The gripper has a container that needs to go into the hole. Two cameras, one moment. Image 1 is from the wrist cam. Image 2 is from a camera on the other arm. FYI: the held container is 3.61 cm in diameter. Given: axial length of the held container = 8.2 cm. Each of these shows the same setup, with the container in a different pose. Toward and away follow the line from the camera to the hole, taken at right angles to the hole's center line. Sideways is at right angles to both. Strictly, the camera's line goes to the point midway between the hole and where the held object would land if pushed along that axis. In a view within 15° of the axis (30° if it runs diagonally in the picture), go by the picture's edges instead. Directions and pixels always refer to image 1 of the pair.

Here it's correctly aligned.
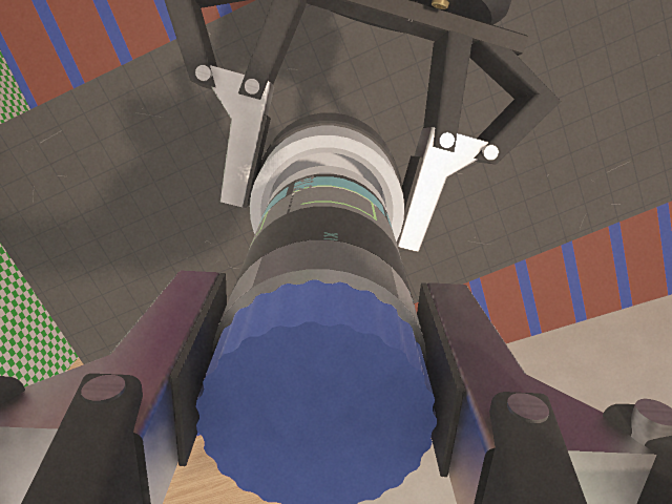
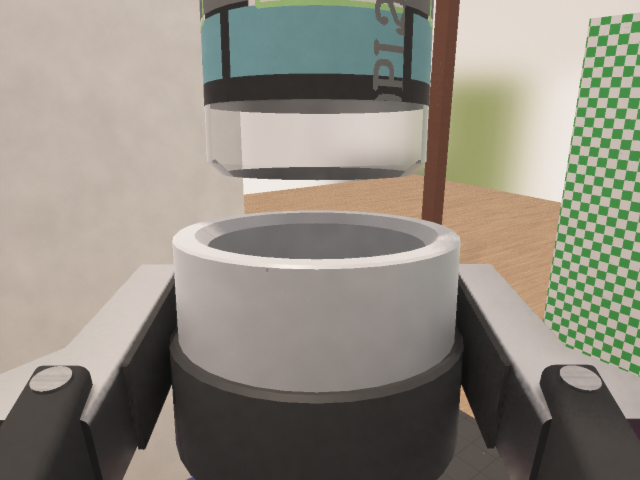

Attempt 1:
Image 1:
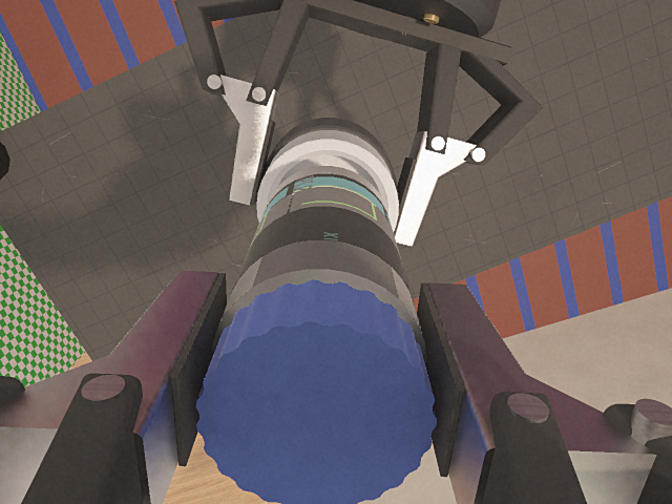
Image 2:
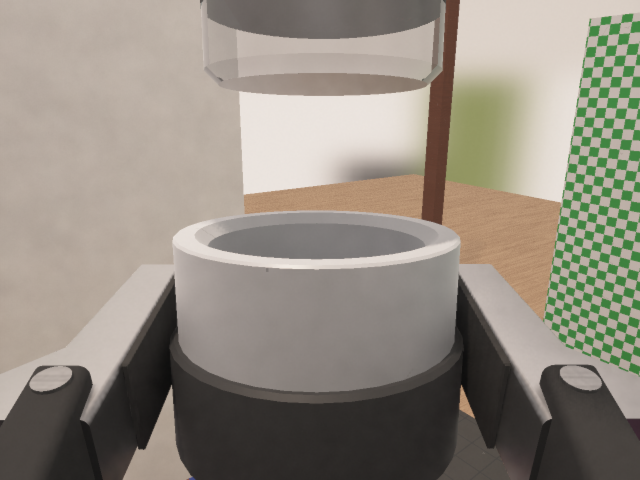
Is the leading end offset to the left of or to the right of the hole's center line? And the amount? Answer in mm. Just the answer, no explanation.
left, 0.2 mm
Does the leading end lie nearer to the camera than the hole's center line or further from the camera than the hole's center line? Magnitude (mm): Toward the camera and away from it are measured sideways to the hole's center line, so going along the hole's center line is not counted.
nearer, 3.7 mm
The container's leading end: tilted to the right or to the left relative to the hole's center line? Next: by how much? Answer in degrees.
0°
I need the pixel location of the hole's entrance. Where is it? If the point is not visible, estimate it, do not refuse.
(327, 210)
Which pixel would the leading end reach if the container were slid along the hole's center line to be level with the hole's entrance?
(327, 200)
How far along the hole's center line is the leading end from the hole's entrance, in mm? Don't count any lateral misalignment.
23.5 mm

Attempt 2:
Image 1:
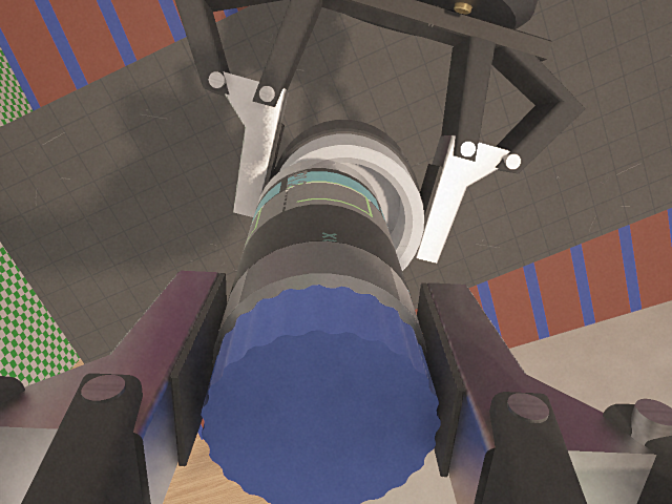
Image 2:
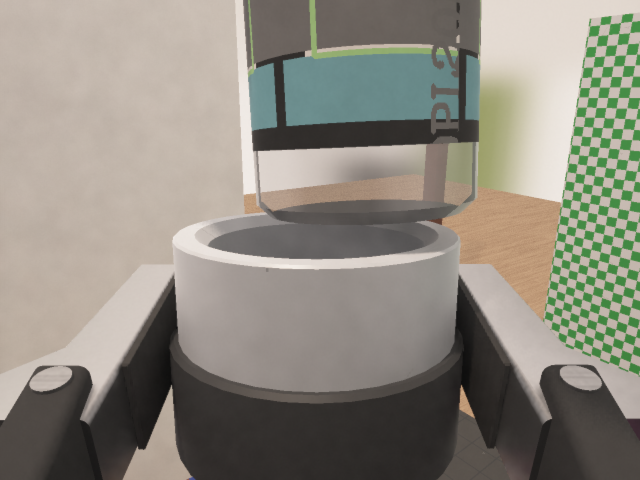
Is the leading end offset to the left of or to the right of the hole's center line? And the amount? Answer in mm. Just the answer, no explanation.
left, 7.5 mm
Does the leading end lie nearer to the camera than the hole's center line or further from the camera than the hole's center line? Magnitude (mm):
nearer, 3.4 mm
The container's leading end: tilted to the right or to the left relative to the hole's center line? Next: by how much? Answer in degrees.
left, 2°
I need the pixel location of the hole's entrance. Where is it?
(344, 225)
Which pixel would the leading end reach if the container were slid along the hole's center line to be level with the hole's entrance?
(319, 213)
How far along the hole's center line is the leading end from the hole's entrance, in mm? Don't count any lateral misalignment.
3.8 mm

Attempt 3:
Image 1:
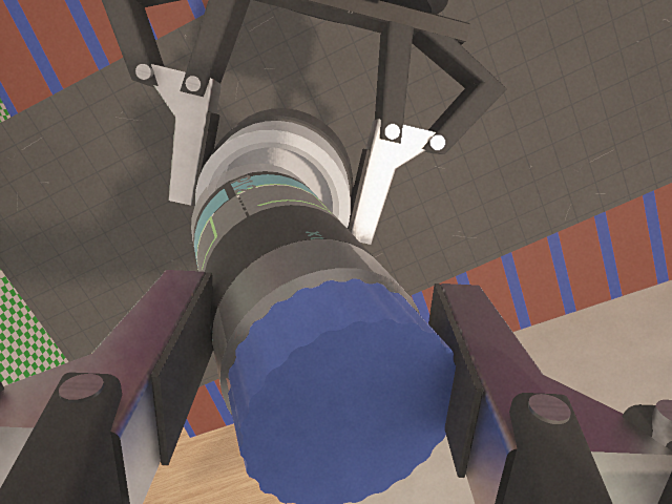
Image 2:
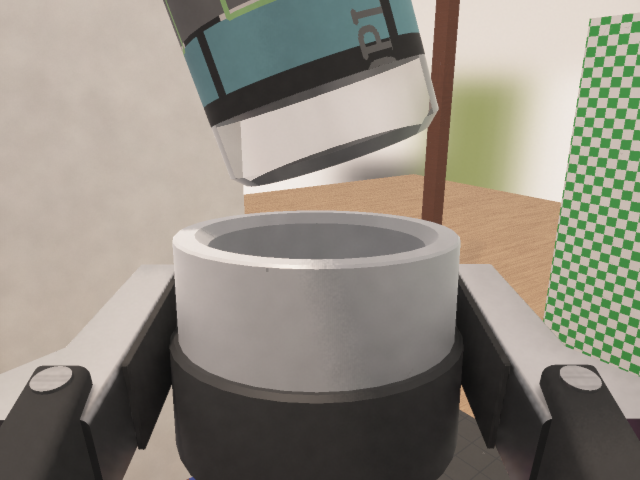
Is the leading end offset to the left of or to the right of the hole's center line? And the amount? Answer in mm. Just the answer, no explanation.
left, 3.0 mm
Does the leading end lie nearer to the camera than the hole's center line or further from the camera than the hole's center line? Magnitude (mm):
further, 1.4 mm
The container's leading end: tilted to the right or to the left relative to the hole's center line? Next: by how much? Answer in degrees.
left, 18°
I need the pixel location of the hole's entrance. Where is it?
(272, 208)
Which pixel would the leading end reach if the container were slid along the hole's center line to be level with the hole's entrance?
(262, 208)
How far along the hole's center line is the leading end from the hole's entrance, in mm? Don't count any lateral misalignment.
13.0 mm

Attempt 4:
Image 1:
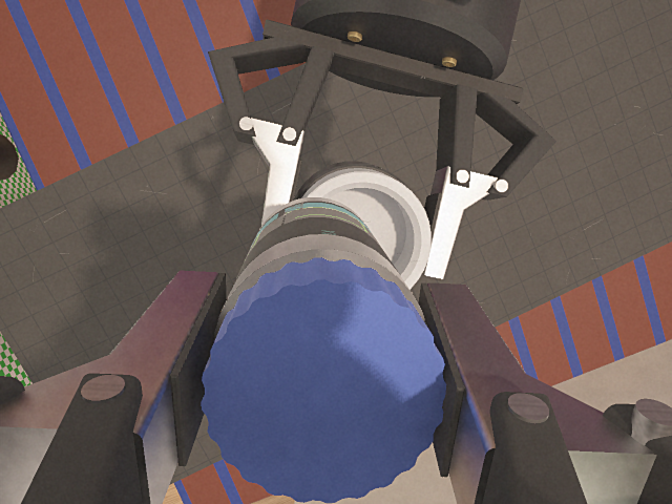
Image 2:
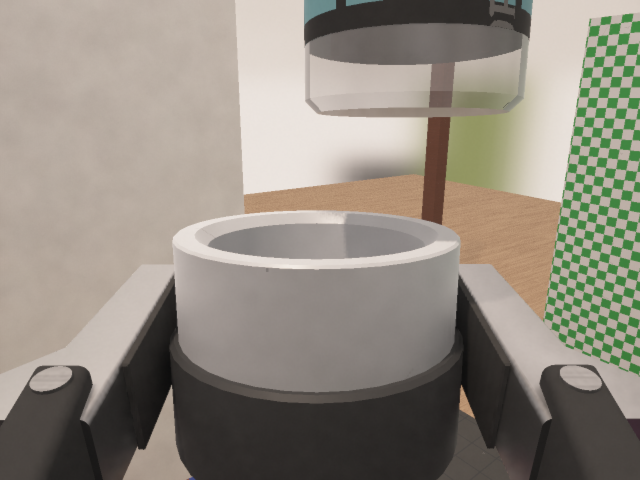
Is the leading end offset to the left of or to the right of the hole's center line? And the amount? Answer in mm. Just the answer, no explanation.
left, 16.3 mm
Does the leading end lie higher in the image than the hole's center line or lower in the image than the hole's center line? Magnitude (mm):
higher, 0.5 mm
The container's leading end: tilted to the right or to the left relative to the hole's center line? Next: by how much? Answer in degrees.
0°
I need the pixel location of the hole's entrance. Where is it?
(361, 243)
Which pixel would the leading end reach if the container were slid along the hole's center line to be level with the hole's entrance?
(313, 242)
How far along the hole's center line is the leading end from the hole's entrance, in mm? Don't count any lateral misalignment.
19.9 mm

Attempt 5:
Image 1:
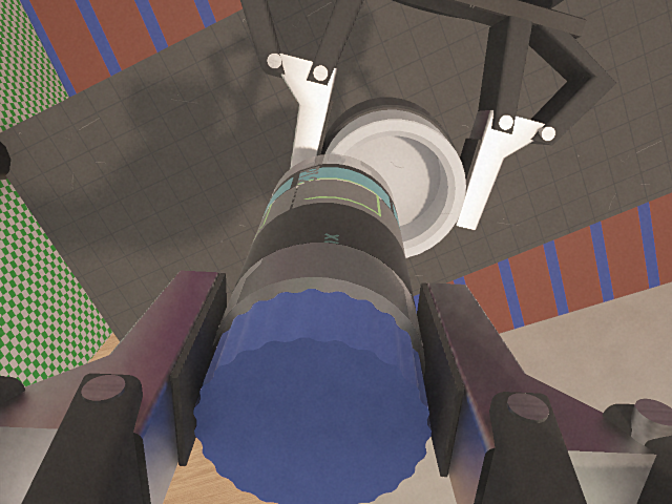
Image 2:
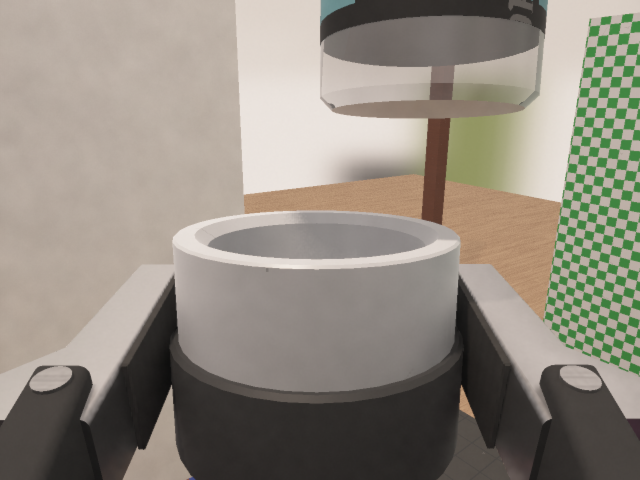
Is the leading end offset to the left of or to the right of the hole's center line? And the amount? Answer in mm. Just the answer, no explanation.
left, 18.6 mm
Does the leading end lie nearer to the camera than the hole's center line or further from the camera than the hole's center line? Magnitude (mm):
nearer, 3.4 mm
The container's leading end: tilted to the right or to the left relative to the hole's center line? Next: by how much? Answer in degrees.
right, 1°
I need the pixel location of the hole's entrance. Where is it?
(391, 194)
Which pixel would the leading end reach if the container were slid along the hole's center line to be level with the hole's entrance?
(334, 190)
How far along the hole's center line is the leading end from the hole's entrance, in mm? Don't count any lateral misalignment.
20.3 mm
